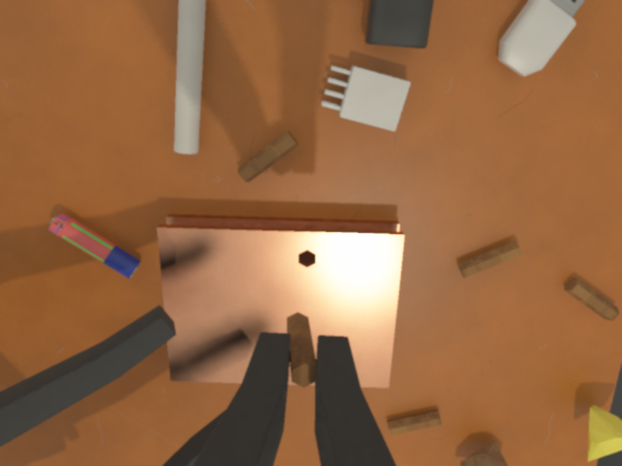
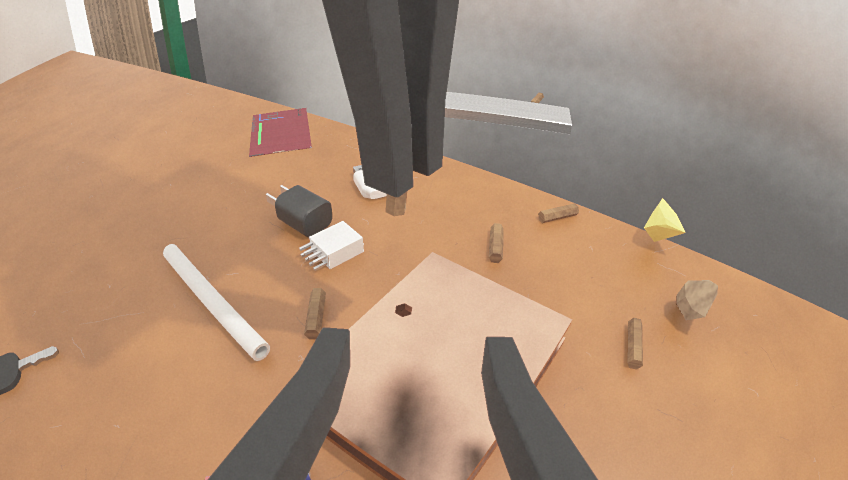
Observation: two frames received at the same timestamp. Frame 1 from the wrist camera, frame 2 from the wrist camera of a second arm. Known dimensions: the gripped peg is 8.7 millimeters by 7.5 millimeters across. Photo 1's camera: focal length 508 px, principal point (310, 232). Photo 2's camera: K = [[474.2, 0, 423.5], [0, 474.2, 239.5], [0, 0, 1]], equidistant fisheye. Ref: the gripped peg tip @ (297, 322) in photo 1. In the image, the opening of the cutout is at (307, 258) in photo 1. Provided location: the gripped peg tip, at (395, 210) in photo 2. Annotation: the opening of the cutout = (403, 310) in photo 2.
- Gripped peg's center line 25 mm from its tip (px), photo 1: (303, 366)
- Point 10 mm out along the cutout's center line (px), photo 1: (306, 268)
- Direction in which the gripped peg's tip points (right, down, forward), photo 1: [-0.10, -0.37, 0.92]
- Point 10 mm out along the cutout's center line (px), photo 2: (403, 295)
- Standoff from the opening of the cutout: 59.6 mm
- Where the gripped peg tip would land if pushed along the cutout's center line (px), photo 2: (397, 310)
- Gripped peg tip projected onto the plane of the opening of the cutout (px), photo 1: (302, 254)

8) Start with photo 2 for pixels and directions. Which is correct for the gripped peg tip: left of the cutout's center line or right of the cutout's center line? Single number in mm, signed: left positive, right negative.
+3.1

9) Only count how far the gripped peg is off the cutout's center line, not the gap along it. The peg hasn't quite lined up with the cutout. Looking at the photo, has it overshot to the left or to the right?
It has overshot to the left.

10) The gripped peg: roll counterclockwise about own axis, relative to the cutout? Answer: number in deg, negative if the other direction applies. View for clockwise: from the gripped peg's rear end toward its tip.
-1

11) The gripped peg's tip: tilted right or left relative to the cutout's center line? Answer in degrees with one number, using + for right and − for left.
-4

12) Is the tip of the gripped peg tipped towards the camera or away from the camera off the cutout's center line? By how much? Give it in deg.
Towards, 5°

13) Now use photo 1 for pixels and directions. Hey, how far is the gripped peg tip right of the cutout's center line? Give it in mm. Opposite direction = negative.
-2.3
